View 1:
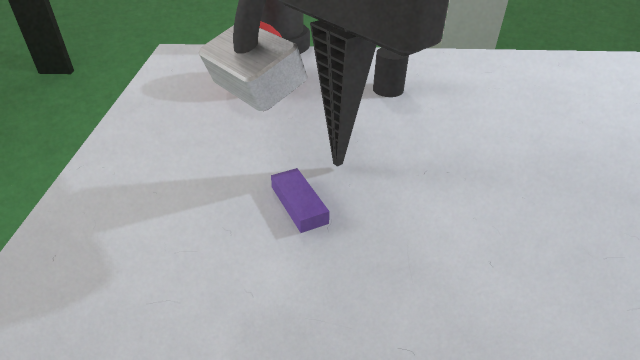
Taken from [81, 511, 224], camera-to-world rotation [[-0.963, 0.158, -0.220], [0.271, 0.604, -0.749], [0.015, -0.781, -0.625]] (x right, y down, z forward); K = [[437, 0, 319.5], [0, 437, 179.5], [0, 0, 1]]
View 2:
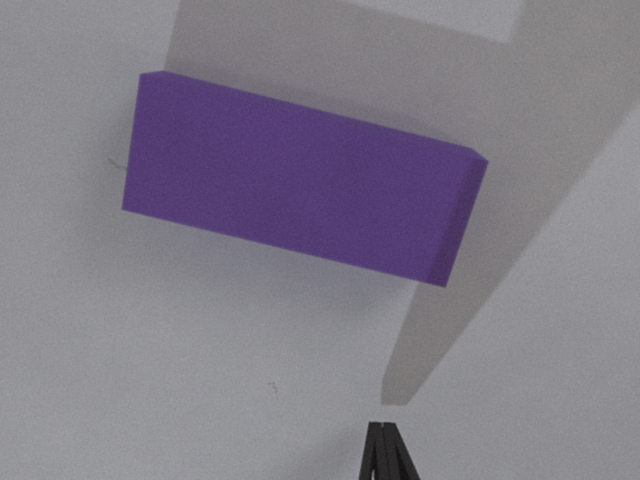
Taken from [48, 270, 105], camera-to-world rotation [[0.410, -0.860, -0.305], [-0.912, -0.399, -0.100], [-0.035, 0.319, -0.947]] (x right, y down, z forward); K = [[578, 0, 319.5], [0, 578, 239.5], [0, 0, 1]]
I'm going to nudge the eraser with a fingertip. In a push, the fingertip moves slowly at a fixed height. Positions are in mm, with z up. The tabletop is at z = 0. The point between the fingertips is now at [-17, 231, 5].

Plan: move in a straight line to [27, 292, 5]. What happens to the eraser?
It slides, and turns clockwise by about 30° (seen from above).

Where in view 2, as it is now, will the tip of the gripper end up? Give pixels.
[172, 108]

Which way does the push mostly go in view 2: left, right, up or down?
up

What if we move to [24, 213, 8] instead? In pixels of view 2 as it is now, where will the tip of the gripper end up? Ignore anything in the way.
[571, 310]
